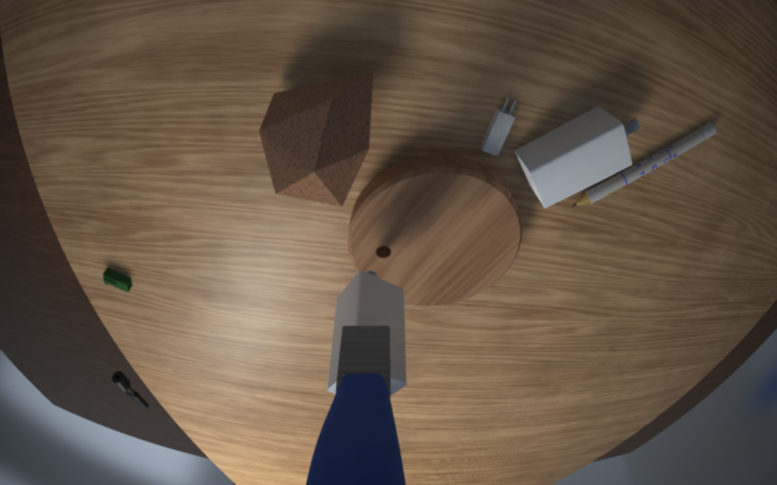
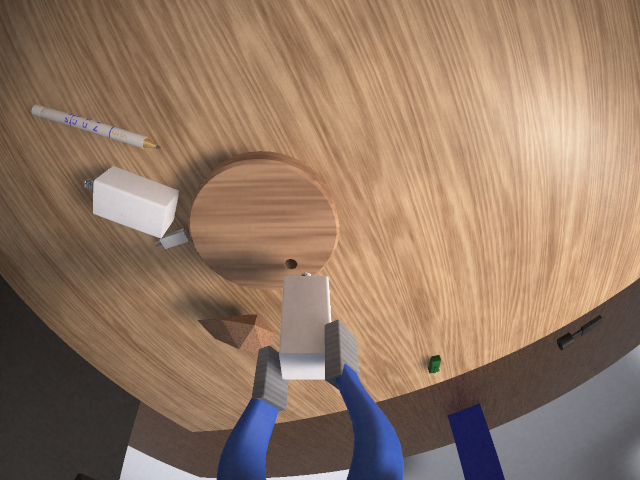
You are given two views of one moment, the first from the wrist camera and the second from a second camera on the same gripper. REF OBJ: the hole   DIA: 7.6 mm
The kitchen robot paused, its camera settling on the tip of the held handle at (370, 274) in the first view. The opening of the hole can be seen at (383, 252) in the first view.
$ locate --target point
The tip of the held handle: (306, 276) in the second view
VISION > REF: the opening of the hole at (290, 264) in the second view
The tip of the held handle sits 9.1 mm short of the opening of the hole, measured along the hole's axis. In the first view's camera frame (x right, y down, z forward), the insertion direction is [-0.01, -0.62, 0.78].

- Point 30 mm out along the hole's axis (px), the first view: (383, 296)
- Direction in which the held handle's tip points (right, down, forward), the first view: [-0.01, -0.62, 0.78]
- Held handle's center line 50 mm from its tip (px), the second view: (306, 345)
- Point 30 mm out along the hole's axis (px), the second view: (288, 299)
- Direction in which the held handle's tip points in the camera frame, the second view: [-0.04, -0.57, 0.82]
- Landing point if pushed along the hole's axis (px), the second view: (306, 266)
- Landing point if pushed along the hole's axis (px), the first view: (371, 262)
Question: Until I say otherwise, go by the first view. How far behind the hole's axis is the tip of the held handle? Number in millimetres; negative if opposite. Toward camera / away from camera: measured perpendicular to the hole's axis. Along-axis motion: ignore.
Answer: 7.2
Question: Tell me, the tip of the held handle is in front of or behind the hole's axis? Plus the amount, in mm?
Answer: Behind, 7.2 mm
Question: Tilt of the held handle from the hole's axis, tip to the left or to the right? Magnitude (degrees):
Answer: 0°
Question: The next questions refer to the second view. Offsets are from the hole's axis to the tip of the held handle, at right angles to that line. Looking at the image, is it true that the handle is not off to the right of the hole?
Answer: No
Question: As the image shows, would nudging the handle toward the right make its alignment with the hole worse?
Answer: Yes
